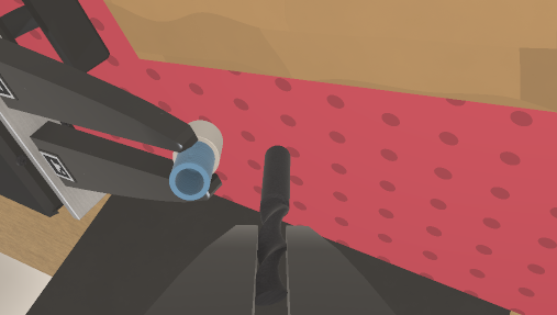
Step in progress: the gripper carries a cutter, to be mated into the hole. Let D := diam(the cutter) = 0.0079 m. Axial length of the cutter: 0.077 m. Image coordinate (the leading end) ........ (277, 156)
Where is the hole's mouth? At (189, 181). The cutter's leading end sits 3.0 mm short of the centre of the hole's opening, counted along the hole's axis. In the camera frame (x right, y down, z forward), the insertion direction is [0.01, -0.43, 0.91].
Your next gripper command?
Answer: Swing the cutter's rear end 2° toward the camera, pivoting on its leading end. Move the cutter 26 mm left and 15 mm away from the camera. Then guide it straight in.
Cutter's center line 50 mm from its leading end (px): (273, 236)
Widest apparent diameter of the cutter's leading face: 20 px
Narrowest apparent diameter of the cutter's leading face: 19 px
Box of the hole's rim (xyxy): [174, 168, 204, 195]
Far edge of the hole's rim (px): (187, 194)
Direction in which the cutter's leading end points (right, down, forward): [0.03, -0.46, 0.89]
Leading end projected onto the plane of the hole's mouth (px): (277, 152)
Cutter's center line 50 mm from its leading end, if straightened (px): (276, 230)
